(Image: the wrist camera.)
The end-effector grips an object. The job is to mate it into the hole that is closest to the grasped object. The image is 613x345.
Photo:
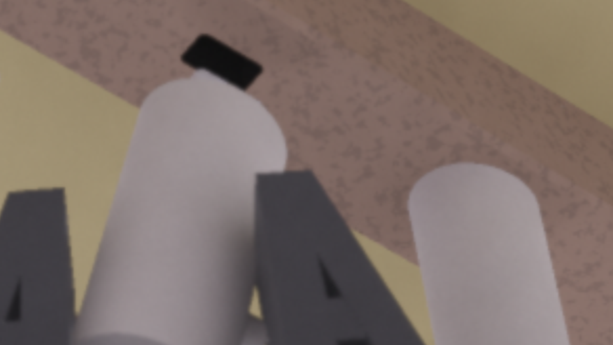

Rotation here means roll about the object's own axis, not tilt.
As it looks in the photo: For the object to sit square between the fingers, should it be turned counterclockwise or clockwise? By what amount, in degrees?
Counterclockwise, 30 degrees
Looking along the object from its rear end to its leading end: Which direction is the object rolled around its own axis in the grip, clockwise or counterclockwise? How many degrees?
Clockwise, 30 degrees
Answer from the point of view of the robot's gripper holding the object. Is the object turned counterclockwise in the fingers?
No
